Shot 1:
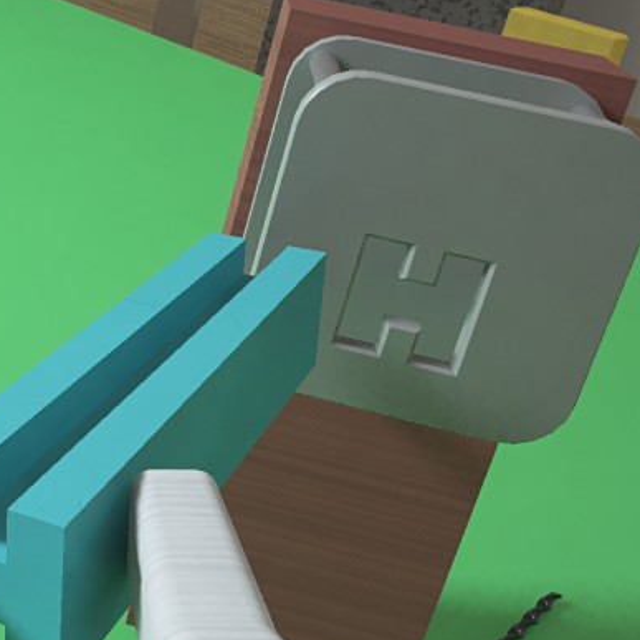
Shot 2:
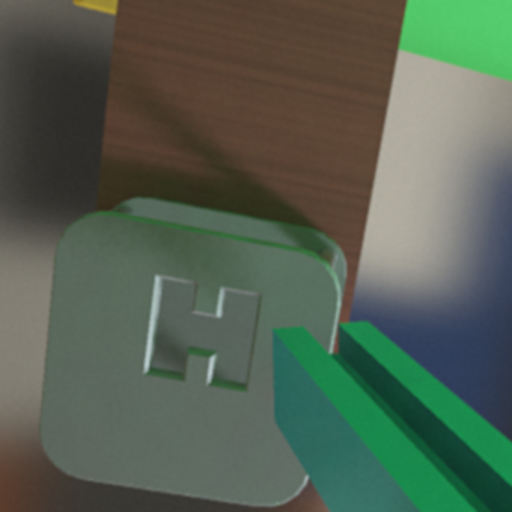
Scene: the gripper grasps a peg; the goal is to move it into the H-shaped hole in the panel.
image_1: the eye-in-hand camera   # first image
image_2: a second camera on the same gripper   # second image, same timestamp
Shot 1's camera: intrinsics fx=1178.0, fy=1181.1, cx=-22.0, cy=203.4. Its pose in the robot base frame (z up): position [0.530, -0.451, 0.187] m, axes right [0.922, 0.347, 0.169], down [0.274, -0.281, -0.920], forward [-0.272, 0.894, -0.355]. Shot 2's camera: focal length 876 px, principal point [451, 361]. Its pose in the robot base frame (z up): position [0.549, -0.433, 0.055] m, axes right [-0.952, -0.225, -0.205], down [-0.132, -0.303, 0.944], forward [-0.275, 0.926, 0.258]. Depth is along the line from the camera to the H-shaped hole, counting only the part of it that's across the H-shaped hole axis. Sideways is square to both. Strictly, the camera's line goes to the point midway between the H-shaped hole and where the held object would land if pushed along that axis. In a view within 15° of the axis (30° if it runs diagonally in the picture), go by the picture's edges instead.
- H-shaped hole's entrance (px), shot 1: [411, 305]
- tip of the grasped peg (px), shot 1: [262, 297]
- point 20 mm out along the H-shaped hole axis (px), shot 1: [428, 355]
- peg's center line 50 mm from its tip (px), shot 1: [147, 412]
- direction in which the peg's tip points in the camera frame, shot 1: [0.51, -0.24, 0.82]
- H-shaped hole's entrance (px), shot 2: [202, 334]
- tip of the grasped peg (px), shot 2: [321, 370]
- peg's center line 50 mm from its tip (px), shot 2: [406, 470]
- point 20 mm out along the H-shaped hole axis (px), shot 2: [182, 360]
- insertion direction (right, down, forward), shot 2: [-0.07, -0.28, 0.96]
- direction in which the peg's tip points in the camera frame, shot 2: [-0.40, -0.30, 0.87]
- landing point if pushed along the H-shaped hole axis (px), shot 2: [324, 355]
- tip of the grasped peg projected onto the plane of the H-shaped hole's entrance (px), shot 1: [261, 271]
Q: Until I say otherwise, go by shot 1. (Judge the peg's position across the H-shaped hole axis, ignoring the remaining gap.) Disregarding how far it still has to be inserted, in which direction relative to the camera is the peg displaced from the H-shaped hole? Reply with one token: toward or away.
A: toward
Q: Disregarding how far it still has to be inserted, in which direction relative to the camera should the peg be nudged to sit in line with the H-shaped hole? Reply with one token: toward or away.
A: away
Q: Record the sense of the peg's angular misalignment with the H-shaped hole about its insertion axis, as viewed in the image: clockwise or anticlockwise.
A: anticlockwise
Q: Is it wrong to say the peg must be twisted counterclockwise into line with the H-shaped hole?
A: Yes
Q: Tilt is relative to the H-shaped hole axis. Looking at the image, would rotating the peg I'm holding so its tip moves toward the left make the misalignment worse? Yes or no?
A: No
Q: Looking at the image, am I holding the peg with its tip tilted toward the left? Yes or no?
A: No
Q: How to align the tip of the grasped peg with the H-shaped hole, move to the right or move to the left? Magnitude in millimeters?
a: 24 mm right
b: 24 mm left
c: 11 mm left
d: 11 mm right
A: a
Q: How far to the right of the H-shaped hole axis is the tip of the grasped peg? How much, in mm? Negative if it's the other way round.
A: -24
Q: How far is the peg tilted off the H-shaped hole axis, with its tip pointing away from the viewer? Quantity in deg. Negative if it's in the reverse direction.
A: 7.7
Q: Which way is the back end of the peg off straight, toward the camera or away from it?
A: Toward the camera, by 7.7°.
